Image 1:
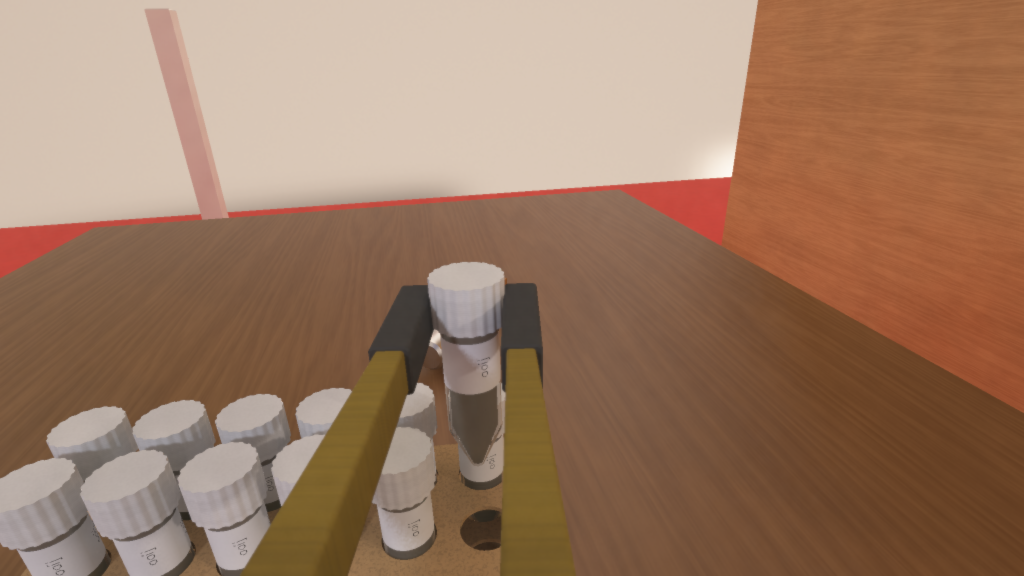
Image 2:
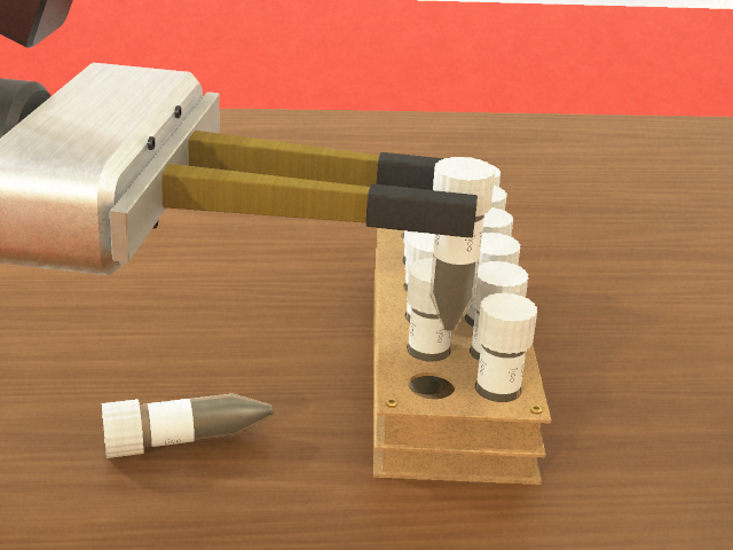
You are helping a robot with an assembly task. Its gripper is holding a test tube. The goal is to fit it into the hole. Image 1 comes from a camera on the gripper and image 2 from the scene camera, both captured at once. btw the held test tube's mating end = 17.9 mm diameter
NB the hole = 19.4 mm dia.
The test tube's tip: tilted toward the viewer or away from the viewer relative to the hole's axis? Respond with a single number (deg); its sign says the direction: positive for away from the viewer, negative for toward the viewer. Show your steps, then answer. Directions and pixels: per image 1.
If it were straight, the test tube would be seen about 48° from end-on
It's seen about 48° from end-on
Its back end leans 48 - 48 = 0°
Answer: 0
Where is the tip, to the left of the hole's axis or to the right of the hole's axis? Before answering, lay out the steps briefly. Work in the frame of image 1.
Tip at (478, 461), hole at (486, 527)
Gap along the axis ≈ 26.1 mm
Pushed straight in, it lands at (481, 516)
Its miss has a component of 4.7 px to the left
Scale that way ≈ 2.76 px/mm
Offset = 4.7 / 2.76 = 1.7 mm
Answer: Left
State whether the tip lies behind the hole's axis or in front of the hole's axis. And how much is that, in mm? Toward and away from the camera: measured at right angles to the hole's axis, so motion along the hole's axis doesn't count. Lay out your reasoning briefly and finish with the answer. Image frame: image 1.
Image 1: tip at (478, 461), hole at (486, 527)
Image 2: tip at (448, 329), hole at (431, 385)
Let g be the gap along the axis, d the offset away from image 1's camera, and s the offset to the right in image 1
s ≈ -1.7 mm
In image 1 it looks 20.9 mm out along the axis: 0.66 g + 0.75 d = 20.9
In image 2 it looks 4.7 mm across the axis (right is positive): 1.0 d + 0.09 s = 4.7
Solving: g = 26.2 mm, d = 4.9 mm
Answer: 4.9 mm behind
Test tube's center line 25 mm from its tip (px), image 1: (474, 402)
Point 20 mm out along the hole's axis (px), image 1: (484, 485)
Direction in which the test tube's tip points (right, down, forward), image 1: [0.02, 0.91, 0.41]
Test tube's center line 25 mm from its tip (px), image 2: (454, 275)
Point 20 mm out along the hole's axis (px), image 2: (435, 344)
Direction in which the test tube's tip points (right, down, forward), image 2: [-0.05, 0.88, 0.48]
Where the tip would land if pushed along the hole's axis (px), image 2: (443, 383)
